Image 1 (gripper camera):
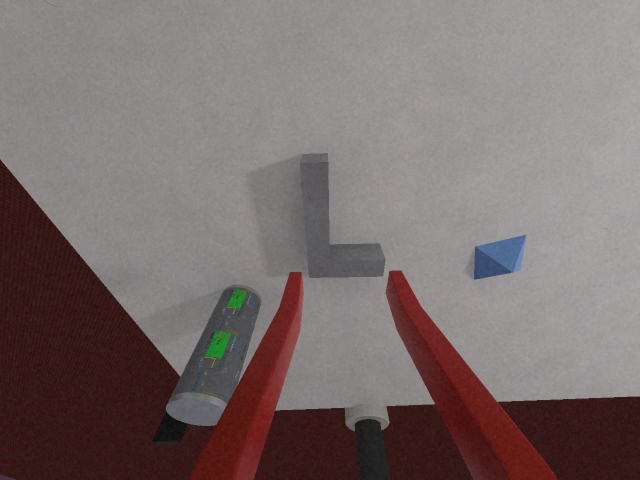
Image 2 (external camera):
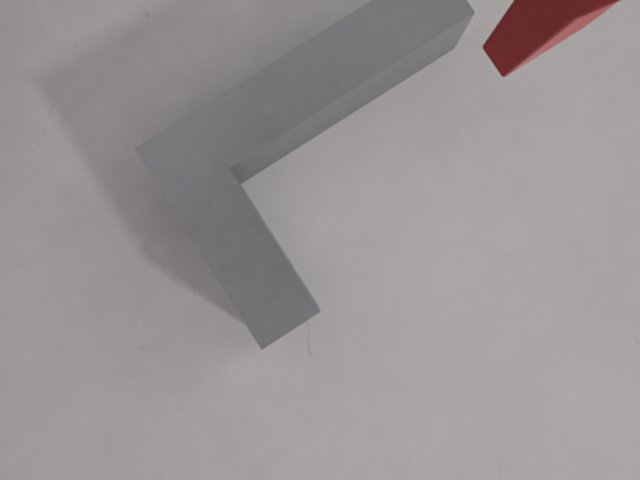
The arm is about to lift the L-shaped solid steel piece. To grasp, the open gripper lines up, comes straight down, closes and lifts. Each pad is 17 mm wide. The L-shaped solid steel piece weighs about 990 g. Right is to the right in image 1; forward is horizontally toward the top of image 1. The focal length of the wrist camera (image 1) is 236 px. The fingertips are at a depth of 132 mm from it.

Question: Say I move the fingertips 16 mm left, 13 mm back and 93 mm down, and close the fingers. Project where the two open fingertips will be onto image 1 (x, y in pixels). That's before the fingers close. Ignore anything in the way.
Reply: [293, 224] and [344, 223]

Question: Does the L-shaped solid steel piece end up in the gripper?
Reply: No
